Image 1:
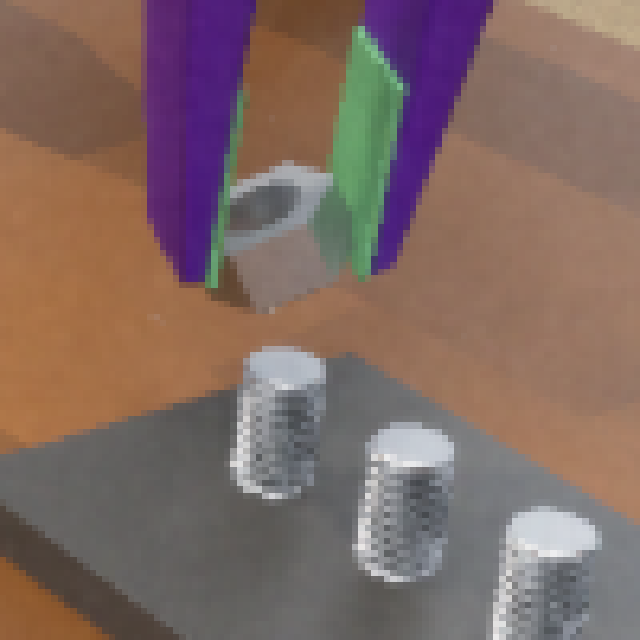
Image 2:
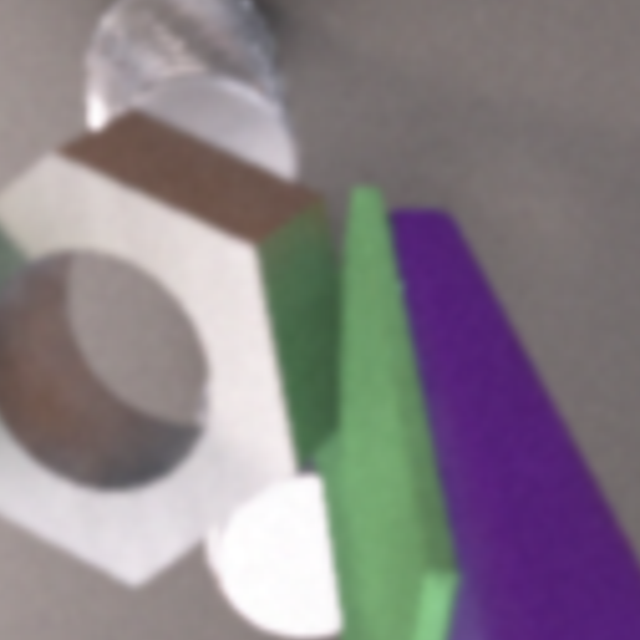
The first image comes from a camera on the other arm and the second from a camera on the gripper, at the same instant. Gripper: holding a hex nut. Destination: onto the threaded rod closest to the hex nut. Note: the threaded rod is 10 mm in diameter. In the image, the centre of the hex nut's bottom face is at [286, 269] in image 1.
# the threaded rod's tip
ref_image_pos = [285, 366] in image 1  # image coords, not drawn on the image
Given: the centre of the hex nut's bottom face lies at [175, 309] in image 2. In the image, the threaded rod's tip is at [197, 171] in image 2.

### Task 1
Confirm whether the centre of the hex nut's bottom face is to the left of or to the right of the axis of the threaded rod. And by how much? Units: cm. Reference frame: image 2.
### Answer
0.19 cm left
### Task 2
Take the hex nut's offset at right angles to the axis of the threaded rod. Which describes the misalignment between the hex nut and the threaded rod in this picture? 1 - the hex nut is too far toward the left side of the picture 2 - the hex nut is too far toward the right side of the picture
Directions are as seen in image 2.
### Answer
1
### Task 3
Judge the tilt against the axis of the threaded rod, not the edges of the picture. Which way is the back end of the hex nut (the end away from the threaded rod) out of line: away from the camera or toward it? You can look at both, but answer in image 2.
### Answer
Toward it
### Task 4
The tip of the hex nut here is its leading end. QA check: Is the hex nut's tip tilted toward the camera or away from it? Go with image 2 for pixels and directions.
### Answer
The tip is tilted 11° away from the camera.
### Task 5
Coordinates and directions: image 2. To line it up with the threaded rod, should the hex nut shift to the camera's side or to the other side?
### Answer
the camera's side
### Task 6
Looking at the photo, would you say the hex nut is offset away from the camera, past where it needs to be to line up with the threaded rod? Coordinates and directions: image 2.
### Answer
Yes
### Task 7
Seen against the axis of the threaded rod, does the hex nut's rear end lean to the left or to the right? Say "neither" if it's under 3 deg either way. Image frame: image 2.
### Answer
left
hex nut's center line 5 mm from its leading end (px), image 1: [270, 233]
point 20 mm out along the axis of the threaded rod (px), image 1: [302, 208]
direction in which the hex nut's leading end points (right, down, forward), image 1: [0.38, 0.78, 0.49]
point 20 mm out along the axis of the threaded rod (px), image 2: [227, 364]
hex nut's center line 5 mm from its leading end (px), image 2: [128, 345]
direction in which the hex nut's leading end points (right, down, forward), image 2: [0.44, -0.19, 0.88]
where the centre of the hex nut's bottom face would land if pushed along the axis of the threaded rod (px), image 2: [160, 189]
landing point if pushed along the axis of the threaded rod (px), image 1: [275, 371]
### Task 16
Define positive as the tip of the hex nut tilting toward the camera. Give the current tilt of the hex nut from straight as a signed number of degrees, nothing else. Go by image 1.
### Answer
-6
